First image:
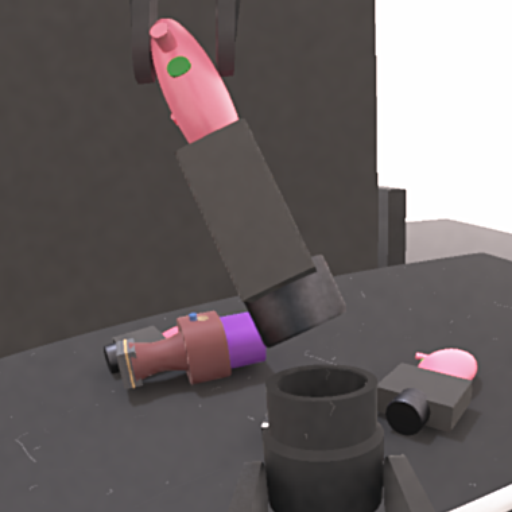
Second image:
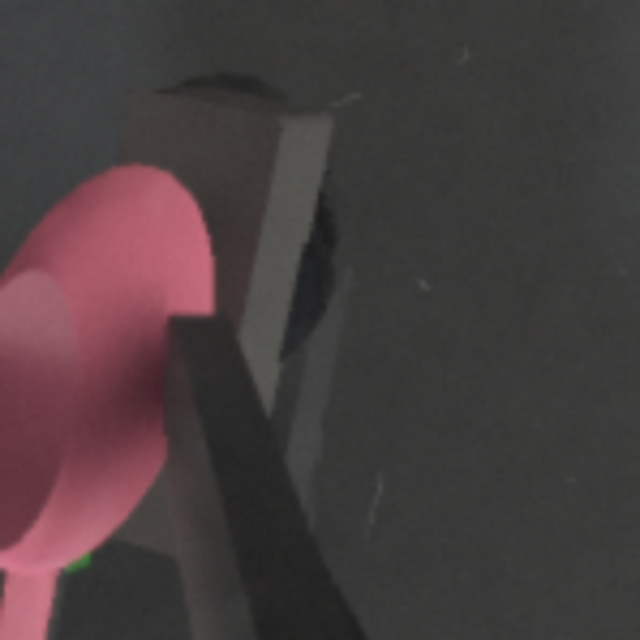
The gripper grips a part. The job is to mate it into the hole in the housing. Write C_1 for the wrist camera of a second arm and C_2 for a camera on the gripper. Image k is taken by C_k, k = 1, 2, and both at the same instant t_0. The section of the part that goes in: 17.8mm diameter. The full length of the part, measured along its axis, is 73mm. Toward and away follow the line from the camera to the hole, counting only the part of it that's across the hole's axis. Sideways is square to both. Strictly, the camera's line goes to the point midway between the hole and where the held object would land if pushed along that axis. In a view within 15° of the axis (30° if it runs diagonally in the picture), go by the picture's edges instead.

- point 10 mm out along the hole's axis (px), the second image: x=272, y=276
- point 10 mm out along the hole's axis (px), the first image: x=319, y=332
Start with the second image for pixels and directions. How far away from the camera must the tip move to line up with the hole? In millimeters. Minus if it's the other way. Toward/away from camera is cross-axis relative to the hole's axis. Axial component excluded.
1.5
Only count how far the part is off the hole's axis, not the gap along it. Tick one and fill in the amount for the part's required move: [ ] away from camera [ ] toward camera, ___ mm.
Away from camera, 1.5 mm
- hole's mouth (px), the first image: x=321, y=380
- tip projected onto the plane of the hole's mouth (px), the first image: x=309, y=381
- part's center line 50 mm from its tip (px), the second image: x=117, y=354
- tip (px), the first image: x=307, y=329
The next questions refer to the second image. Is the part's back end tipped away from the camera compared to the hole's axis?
no
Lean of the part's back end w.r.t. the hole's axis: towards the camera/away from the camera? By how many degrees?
towards, 22°
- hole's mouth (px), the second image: x=256, y=243
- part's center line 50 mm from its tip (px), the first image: x=206, y=115
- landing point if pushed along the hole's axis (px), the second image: x=235, y=239
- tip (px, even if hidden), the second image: x=250, y=274
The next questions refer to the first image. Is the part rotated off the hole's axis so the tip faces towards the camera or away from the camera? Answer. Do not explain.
towards
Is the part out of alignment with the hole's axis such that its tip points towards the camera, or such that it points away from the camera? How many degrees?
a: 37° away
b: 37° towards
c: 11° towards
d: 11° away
c
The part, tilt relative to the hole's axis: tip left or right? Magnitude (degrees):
right, 23°
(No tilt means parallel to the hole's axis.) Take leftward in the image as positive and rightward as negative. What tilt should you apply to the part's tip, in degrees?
23°
